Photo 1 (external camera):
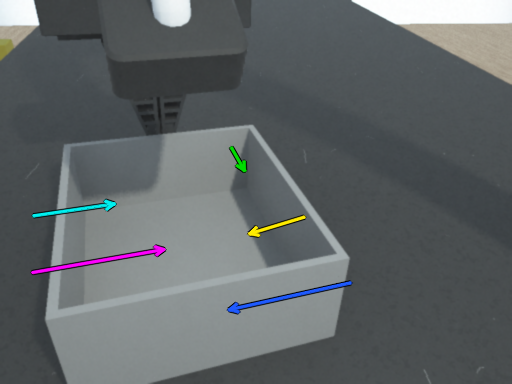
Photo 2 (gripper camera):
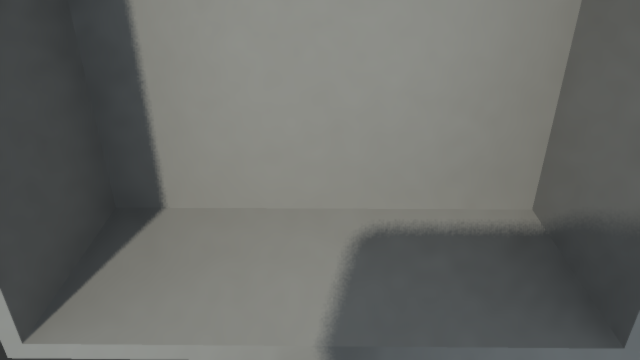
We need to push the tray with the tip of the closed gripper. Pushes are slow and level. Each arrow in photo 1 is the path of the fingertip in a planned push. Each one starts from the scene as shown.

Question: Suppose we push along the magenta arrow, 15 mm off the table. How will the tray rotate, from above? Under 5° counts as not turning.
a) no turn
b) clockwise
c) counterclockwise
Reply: a

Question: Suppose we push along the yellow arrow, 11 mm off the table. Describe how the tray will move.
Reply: It slides along with almost no turn.
